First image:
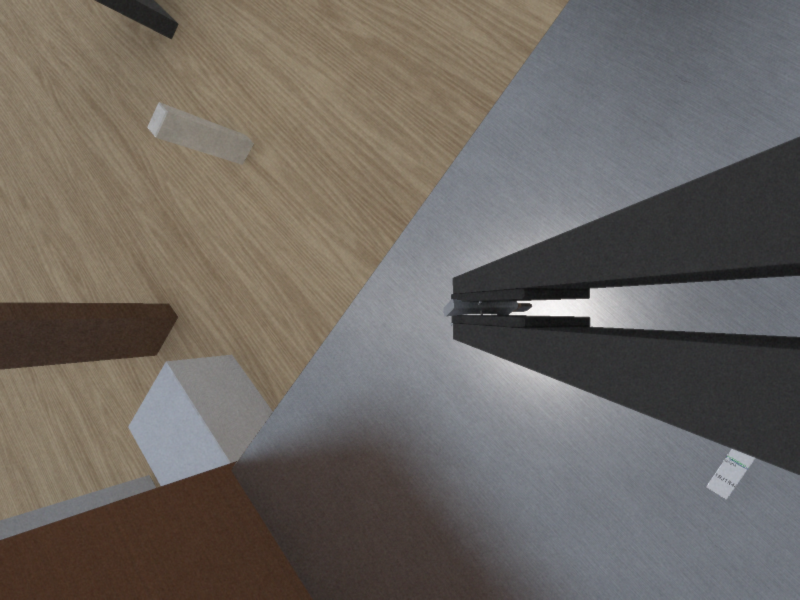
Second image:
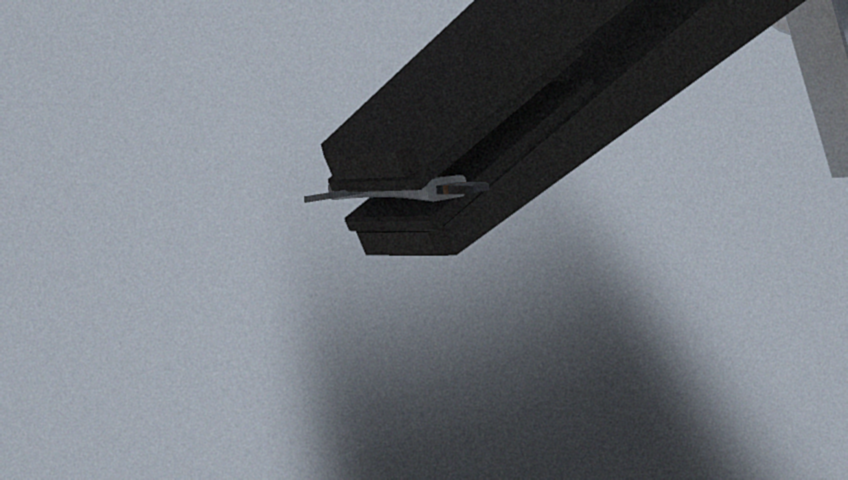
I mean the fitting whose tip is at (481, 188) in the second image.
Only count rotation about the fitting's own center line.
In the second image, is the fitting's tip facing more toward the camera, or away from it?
Toward
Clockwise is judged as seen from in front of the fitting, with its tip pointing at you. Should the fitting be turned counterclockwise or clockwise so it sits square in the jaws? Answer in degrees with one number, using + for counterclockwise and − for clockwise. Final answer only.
22.8
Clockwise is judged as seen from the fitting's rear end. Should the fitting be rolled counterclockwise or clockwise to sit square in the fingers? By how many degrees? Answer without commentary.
Clockwise, 22.8°
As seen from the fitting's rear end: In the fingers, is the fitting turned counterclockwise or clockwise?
Counterclockwise
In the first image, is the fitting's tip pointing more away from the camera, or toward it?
Away
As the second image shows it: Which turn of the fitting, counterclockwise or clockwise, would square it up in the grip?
Counterclockwise
